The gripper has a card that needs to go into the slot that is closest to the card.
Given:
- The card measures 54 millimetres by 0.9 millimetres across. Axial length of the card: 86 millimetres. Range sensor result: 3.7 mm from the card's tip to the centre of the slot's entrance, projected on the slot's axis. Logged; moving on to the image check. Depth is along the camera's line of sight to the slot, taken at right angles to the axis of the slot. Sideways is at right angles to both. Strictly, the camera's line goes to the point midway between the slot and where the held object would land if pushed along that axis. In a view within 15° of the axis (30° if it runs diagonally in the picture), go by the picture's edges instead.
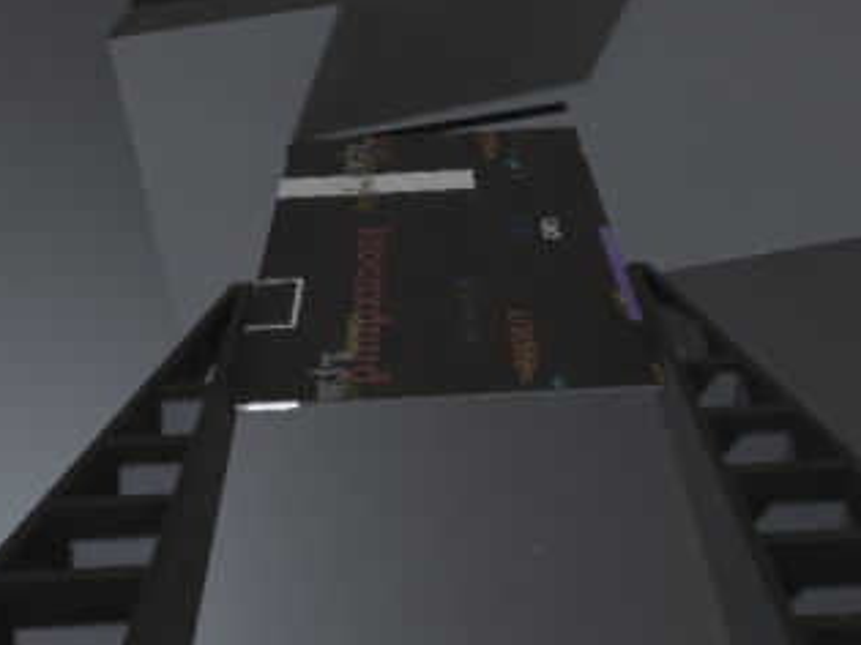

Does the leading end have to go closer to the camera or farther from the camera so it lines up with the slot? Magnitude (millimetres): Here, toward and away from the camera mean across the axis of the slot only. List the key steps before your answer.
Leading end at [433, 135], slot at [429, 128]
Gap along the axis ≈ 3.7 mm
Pushed straight in, it lands at [430, 130]
Its miss has a component of 1.9 px farther from the camera
Scale that way ≈ 5.01 px/mm
Offset = 1.9 / 5.01 = 0.4 mm
So: 0.4 mm closer
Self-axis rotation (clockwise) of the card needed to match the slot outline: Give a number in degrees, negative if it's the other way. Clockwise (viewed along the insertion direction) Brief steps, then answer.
Across its leading end, its midline runs from [298, 142] to [567, 128]
Matched to the slot, that would run from [300, 150] to [567, 119]
So it's rolled about 4° clockwise
So: -4
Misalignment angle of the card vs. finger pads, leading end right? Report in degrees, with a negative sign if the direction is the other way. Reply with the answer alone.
0
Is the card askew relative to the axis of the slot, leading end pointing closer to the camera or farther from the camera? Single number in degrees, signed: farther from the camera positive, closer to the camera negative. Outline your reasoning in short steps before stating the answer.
Leading end at [433, 135]
50 mm back along its center line: [439, 259]
If it were straight, that would be at [481, 219]
The difference has a component of 15.4 px farther from the camera
At about 6.18 px/mm, that's 15.4 / 6.18 = 2.5 mm
Its back end leans asin(2.5 / 50) = 3° that way, so its leading end points closer to the camera
So: -3
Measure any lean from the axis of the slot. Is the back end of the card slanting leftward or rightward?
It slants leftward.
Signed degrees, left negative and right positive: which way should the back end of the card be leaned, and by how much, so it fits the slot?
+10°
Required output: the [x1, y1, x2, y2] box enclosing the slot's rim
[289, 101, 566, 156]
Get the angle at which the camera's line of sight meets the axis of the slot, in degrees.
16
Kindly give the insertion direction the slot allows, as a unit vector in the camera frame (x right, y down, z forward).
[-0.15, -0.39, 0.91]
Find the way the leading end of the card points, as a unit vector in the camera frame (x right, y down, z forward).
[-0.03, -0.50, 0.86]
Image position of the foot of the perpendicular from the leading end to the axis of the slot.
[432, 133]
